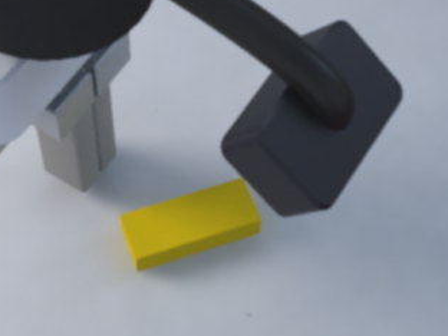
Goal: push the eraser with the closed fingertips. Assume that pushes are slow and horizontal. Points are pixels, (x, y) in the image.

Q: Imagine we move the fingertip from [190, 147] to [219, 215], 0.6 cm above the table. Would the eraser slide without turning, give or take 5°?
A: No.
